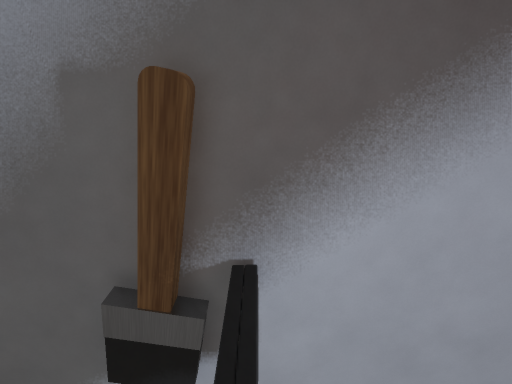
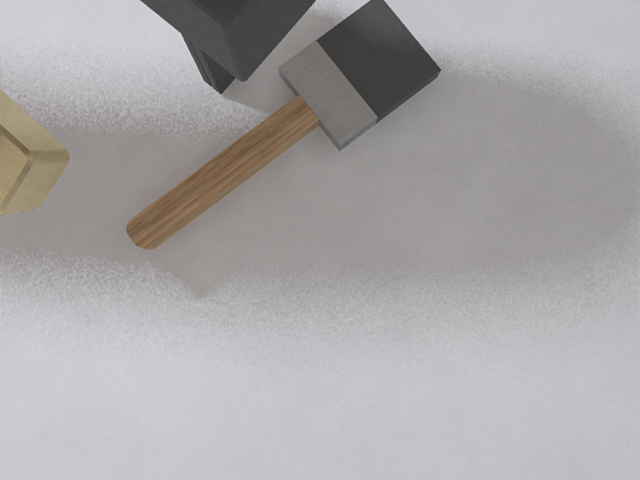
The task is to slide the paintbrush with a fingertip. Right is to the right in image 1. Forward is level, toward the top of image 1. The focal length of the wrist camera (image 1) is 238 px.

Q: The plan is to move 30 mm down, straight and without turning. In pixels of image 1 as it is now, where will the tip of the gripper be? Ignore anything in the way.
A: [248, 247]

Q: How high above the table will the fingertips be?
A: -25 mm

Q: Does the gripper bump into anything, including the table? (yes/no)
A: yes

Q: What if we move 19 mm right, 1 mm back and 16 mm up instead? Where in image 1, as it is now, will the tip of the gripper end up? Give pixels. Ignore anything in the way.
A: [283, 305]
